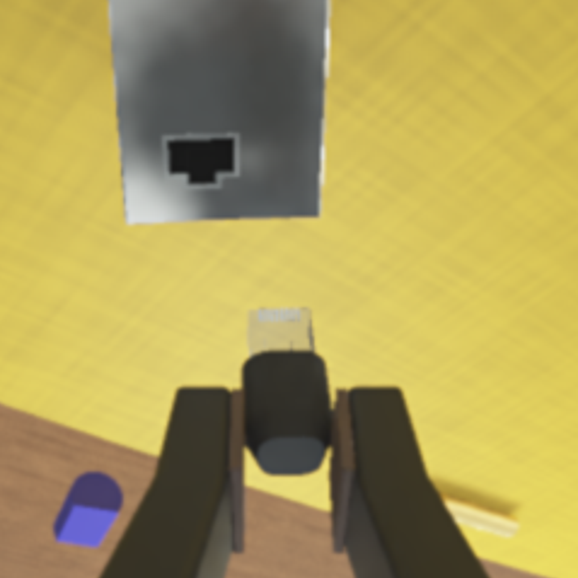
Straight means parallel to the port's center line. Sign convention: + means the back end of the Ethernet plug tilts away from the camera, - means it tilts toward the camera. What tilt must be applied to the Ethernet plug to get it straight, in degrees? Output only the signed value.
-4
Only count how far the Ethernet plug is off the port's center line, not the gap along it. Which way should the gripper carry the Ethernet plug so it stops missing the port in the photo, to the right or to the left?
It should carry it to the left.
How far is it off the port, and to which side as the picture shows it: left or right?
12 mm to the right
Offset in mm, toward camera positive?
-31 mm
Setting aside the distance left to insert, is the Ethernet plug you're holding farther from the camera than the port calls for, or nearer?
Farther
